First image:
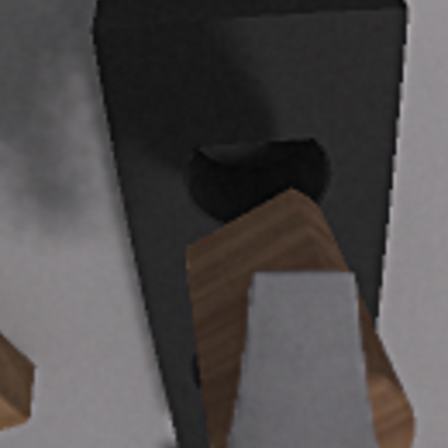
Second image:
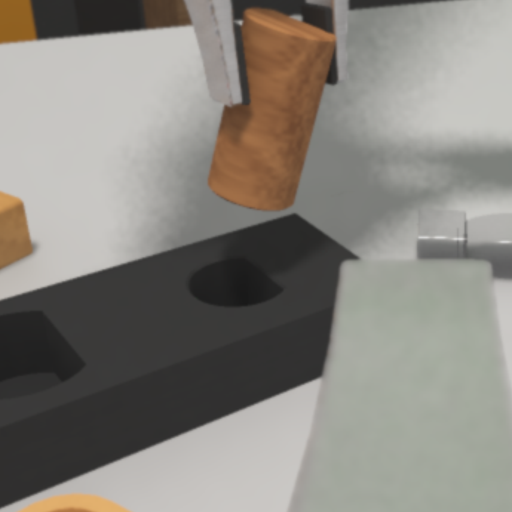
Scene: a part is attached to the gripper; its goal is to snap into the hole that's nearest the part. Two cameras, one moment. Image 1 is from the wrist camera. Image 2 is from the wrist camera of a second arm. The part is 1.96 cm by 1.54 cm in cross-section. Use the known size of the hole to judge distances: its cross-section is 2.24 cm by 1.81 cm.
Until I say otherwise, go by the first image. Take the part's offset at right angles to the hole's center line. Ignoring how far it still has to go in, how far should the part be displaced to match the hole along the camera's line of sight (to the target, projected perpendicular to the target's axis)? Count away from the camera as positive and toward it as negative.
+5.6 mm
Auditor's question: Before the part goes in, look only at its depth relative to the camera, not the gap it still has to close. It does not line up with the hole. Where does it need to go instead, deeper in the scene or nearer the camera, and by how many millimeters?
Deeper in the scene, 5.6 mm
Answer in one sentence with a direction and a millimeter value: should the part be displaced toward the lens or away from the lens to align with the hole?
It should be displaced 5.6 mm away from the lens.
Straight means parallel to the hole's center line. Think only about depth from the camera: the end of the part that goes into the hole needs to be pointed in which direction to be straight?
Toward the camera
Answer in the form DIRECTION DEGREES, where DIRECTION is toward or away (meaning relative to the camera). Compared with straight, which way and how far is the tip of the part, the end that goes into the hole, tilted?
away 15
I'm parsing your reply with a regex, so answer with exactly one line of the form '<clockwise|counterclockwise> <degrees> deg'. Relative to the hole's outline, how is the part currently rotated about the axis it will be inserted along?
counterclockwise 25 deg
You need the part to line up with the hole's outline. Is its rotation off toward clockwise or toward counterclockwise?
It's off toward counterclockwise.
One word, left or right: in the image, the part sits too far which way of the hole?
left
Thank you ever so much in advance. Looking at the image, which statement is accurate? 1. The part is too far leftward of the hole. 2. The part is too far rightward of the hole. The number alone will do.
1
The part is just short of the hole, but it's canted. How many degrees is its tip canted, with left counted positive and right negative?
+5°
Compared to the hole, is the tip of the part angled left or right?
Left.
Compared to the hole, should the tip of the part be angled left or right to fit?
Right.
